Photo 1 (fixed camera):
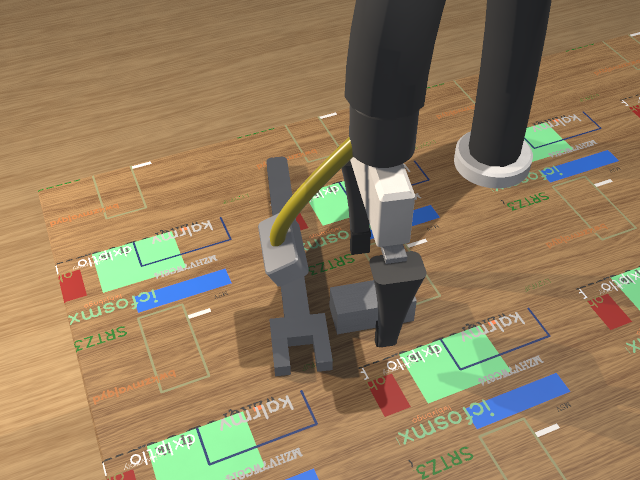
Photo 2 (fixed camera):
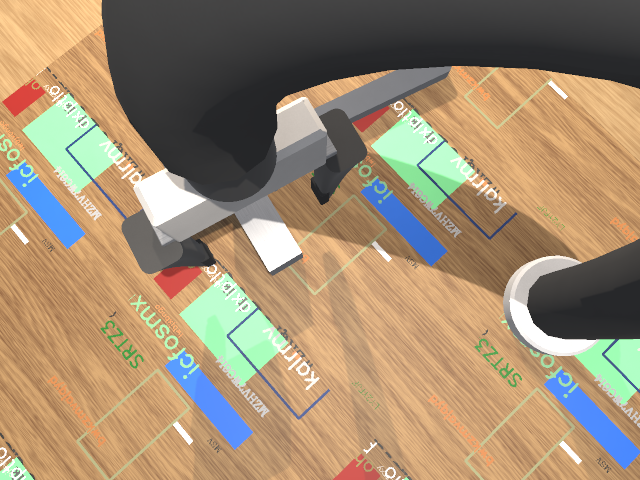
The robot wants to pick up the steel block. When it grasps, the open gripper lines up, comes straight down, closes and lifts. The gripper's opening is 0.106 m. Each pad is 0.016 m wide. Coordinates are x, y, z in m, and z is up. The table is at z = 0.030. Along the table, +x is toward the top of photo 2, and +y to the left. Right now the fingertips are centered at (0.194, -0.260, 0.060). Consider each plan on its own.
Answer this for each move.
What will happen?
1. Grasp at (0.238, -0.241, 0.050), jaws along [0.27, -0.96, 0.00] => It slips out as the fingers close.
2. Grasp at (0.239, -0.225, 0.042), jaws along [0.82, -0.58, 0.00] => A finger hits the wrench on the way in.
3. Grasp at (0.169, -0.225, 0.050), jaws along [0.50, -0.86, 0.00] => A finger hits the steel block on the way in.
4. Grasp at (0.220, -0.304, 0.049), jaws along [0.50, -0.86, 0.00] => A finger hits the steel block on the way in.
